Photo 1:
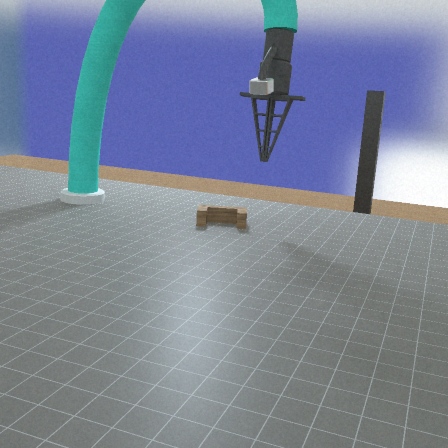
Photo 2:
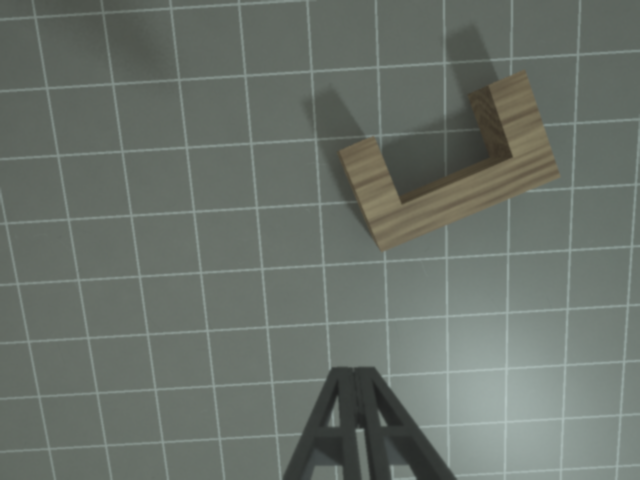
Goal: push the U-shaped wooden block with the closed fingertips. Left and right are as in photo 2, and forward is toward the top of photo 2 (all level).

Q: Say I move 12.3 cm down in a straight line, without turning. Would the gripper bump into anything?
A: Yes
